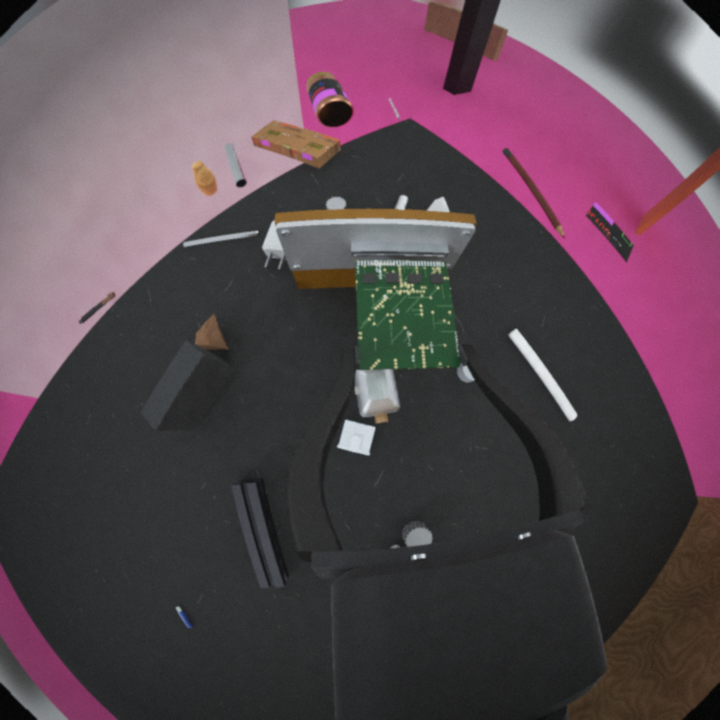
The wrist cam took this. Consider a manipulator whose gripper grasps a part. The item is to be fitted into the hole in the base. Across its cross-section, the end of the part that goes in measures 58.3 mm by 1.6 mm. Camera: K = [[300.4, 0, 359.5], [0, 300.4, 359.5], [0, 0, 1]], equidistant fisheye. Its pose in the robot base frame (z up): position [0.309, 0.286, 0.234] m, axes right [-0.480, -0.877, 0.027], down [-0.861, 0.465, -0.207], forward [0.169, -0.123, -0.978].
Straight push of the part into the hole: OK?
Yes. It's lined up and straight, so guide it straight in.
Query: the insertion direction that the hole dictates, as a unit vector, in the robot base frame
[0.89, -0.45, 0.00]
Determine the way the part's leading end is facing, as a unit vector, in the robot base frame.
[0.89, -0.45, 0.00]
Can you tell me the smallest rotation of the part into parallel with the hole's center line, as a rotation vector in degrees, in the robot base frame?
[0, 0, 0]
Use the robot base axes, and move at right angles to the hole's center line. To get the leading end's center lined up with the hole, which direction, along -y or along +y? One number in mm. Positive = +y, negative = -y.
0
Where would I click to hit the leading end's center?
(401, 260)
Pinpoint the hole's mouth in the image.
(400, 253)
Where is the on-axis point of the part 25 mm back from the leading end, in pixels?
(405, 296)
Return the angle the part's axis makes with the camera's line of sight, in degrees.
60
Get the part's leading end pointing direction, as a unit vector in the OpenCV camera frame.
[-0.04, -0.98, 0.21]
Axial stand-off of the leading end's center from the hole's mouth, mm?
5 mm
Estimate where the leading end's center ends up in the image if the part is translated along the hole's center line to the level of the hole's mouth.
(400, 253)
